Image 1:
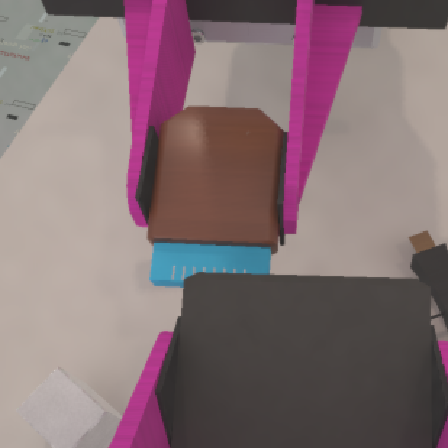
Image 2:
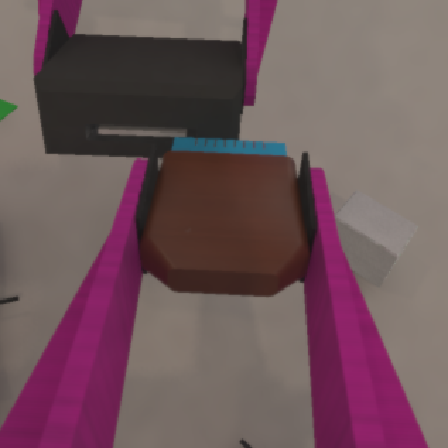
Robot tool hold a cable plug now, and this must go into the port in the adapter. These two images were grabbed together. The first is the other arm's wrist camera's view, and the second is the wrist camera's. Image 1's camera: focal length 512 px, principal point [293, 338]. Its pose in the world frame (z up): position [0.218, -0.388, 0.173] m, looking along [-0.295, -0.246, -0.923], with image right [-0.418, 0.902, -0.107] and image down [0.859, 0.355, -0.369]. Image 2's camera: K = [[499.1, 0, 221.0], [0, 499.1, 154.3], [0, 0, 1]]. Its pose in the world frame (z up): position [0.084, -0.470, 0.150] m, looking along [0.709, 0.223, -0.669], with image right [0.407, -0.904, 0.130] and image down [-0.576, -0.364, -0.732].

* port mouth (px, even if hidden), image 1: [303, 288]
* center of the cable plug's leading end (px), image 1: [209, 286]
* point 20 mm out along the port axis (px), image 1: [306, 210]
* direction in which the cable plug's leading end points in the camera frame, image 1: [-0.06, 0.98, -0.20]
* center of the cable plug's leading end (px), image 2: [229, 146]
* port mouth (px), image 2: [141, 134]
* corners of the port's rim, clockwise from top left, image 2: [84, 124], [197, 128], [197, 145], [86, 140]
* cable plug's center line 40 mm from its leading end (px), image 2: [224, 254]
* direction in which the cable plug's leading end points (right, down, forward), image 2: [0.04, -0.53, 0.85]
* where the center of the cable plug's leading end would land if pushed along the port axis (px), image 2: [229, 146]
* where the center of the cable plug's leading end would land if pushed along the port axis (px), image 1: [209, 288]
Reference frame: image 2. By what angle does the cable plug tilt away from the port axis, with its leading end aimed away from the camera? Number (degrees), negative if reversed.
-2
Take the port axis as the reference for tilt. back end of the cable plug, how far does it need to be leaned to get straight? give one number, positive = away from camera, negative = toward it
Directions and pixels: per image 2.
-2°
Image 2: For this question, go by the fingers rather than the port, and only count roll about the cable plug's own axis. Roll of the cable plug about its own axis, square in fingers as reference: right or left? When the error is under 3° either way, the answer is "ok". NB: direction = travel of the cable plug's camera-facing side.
ok
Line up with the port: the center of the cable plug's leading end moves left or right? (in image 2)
left
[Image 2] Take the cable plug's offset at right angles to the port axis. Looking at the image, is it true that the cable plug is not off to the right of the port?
No
